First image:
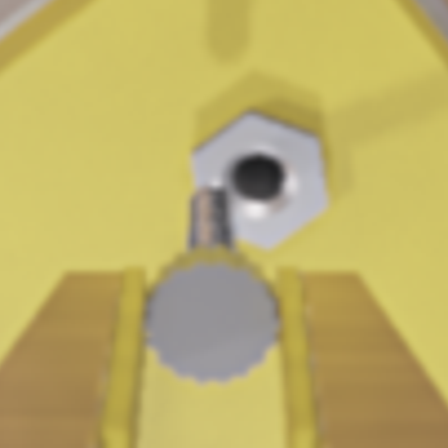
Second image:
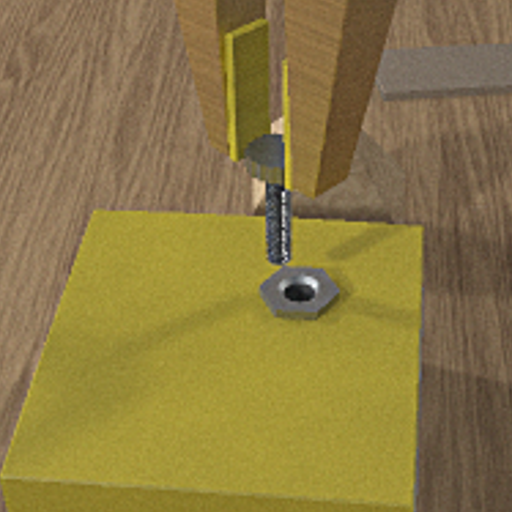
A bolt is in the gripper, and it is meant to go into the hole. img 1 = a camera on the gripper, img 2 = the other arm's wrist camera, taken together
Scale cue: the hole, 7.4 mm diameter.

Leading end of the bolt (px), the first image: (212,204)
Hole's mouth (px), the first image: (259,182)
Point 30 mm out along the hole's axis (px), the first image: (266,295)
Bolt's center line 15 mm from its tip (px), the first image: (211,259)
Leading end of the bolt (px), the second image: (279,258)
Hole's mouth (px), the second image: (299,288)
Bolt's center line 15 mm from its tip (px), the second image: (278,205)
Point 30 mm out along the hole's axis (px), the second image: (299,181)
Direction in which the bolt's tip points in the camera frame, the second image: [0.01, 0.64, 0.77]
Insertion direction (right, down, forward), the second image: [0.01, 0.64, 0.77]
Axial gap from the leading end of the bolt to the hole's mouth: 6 mm
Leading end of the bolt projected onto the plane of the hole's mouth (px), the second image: (279,278)
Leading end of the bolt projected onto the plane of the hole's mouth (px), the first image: (212,184)
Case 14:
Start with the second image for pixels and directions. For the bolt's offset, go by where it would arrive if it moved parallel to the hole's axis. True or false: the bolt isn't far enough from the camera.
False
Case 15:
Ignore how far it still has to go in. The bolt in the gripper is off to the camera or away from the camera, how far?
Away from the camera, 4 mm.
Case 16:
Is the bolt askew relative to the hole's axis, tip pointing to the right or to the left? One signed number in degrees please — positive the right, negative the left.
0
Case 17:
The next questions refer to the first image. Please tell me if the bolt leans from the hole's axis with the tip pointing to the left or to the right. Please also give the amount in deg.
0°
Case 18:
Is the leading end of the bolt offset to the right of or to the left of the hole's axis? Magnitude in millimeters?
6 mm left
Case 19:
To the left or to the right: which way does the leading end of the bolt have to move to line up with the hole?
Right
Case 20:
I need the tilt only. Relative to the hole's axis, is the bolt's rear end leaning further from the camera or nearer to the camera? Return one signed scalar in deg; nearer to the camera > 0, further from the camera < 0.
0
